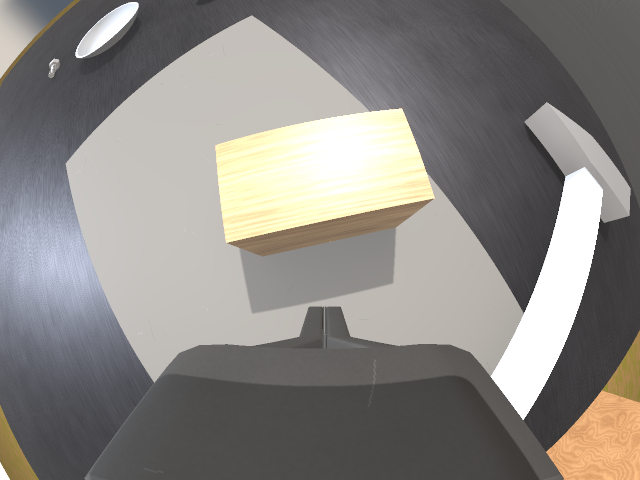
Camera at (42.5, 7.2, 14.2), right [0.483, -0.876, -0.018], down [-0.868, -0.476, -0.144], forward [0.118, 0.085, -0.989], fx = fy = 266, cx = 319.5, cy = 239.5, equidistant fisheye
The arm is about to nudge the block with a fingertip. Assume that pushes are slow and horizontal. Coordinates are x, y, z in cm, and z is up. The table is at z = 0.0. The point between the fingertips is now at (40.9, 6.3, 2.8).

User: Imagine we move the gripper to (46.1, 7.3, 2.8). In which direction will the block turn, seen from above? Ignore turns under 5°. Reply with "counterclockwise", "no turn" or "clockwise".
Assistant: counterclockwise

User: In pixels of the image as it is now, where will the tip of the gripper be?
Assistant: (362, 204)

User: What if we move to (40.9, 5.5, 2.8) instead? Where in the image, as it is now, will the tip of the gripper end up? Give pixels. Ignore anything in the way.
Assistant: (341, 329)

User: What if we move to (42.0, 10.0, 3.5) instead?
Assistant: (259, 254)

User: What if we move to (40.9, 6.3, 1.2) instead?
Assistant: (324, 315)

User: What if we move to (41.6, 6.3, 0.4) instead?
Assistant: (330, 302)
